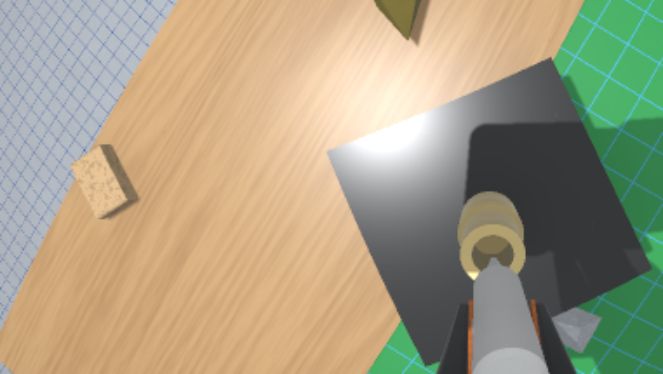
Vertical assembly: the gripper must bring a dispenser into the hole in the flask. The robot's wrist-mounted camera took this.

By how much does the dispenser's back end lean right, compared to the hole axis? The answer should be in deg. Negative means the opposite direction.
0
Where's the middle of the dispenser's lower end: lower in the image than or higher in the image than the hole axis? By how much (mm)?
Higher, 0.5 mm
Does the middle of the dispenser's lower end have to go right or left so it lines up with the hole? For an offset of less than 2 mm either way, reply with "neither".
neither
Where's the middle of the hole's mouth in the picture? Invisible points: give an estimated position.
x=492, y=254
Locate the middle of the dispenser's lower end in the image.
x=493, y=259
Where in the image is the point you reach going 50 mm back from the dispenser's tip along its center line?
x=499, y=305
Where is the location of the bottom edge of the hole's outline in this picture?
x=492, y=274
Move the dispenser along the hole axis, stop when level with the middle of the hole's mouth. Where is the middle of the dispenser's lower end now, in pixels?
x=492, y=253
